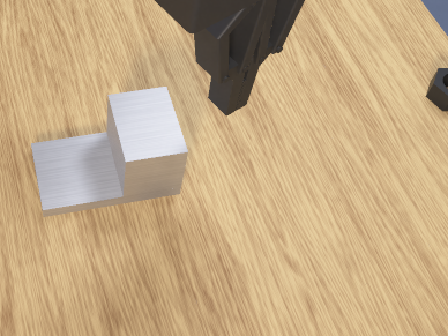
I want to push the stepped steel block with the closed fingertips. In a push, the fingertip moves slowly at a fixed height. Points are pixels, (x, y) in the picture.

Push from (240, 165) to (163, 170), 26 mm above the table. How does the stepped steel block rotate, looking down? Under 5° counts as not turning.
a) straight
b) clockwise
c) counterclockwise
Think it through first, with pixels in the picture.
In the picture, it goes mostly left.
The center of mass is at (130, 150).
The push's line passes below the center of mass.
Pushing left, below the center of mass, turns it clockwise.
Answer: b
